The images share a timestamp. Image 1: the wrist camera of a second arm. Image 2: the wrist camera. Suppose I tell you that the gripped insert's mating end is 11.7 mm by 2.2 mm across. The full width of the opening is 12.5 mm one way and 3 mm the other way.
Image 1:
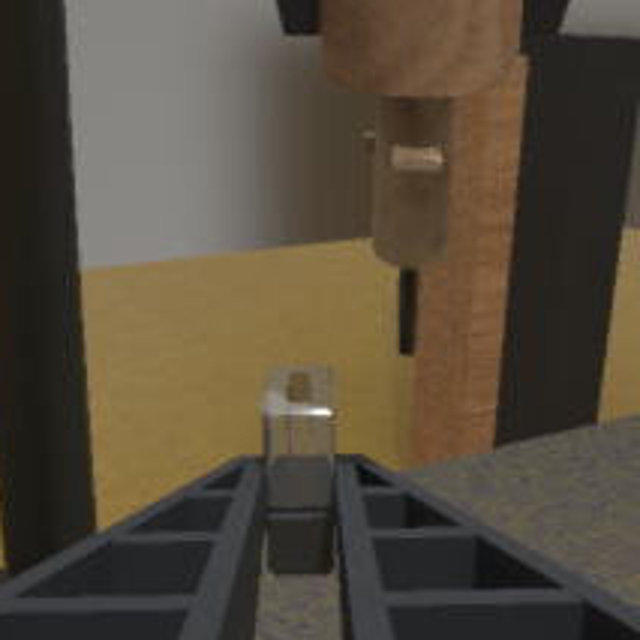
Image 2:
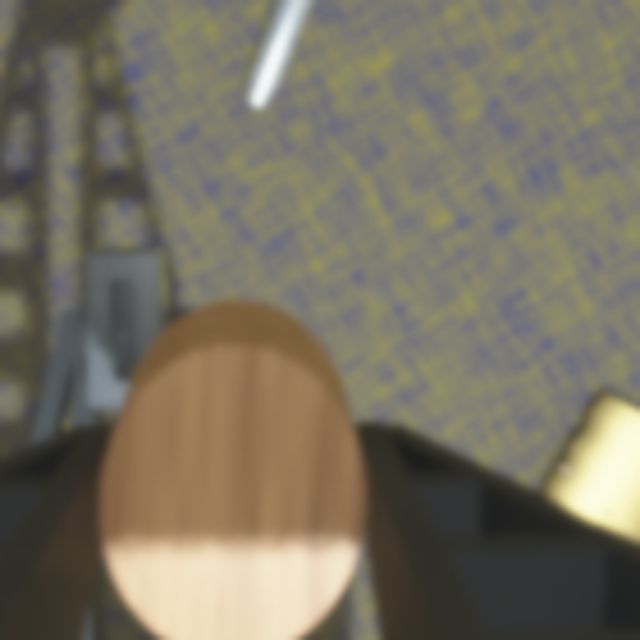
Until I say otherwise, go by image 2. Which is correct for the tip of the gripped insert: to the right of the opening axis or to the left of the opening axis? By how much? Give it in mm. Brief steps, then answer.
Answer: Leading end at [238, 362], opening at [123, 330]
Gap along the axis ≈ 7.6 mm
Pushed straight in, it lands at [240, 356]
Its miss has a component of 117.1 px to the right
Scale that way ≈ 8.48 px/mm
Offset = 117.1 / 8.48 = 13.8 mm
Answer: right, 13.8 mm
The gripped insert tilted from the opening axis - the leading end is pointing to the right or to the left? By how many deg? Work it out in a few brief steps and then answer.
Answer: Leading end at [238, 362]
50 mm back along its center line: [233, 500]
If it were straight, that would be at [225, 424]
The difference has a component of 7.3 px to the right
At about 12.19 px/mm, that's 7.3 / 12.19 = 0.6 mm
Its rear end leans asin(0.6 / 50) = 1° that way, so its leading end points to the left
Answer: left, 1 deg
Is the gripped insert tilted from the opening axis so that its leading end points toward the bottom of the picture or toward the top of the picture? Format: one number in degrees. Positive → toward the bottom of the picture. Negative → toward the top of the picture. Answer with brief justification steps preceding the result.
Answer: Leading end at [238, 362]
50 mm back along its center line: [233, 500]
If it were straight, that would be at [225, 424]
The difference has a component of 76.9 px toward the bottom of the picture
At about 12.06 px/mm, that's 76.9 / 12.06 = 6.4 mm
Its rear end leans asin(6.4 / 50) = 7° that way, so its leading end points toward the top of the picture
Answer: -7
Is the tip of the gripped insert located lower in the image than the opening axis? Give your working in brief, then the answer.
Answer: Leading end at [238, 362], opening at [123, 330]
Gap along the axis ≈ 7.6 mm
Pushed straight in, it lands at [240, 356]
Its miss has a component of 26.1 px toward the bottom of the picture
Scale that way ≈ 8.45 px/mm
Offset = 26.1 / 8.45 = 3.1 mm
Answer: yes
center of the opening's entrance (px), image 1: [298, 387]
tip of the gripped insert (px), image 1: [406, 337]
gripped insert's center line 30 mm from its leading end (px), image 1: [416, 91]
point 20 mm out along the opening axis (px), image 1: [295, 235]
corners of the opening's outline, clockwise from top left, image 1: [288, 372], [310, 371], [310, 403], [286, 403]
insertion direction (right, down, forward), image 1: [0.01, 0.92, 0.39]
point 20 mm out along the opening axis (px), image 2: [104, 345]
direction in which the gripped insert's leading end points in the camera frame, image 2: [-0.01, -0.22, 0.97]
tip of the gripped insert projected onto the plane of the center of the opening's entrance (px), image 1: [404, 393]
